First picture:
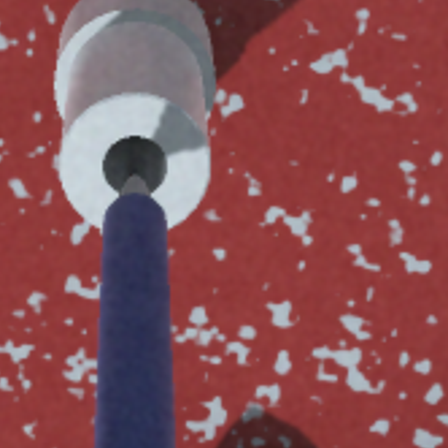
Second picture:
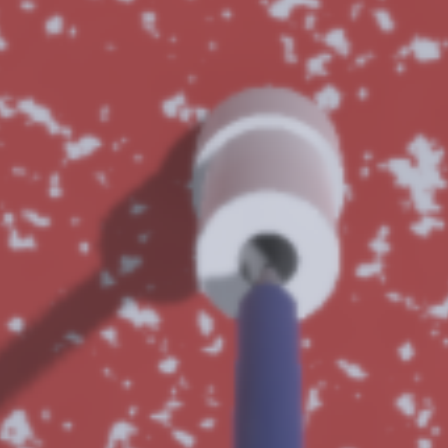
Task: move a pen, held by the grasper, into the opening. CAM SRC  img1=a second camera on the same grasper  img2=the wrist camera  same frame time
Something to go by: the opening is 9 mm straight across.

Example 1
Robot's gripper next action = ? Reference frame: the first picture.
It's lined up and straight, so push it straight in.
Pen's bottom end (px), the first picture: x=135, y=171
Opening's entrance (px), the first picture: x=135, y=166
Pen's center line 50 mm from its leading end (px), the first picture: x=134, y=327
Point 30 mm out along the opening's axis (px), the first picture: x=135, y=251
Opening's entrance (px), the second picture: x=267, y=260
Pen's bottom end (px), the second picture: x=267, y=265
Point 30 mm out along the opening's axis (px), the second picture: x=267, y=337
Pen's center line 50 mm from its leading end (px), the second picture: x=267, y=406
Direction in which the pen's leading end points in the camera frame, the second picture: [0.00, -0.36, 0.93]
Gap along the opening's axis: 1.9 mm
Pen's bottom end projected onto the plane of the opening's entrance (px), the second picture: x=267, y=260
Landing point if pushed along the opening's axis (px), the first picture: x=135, y=166
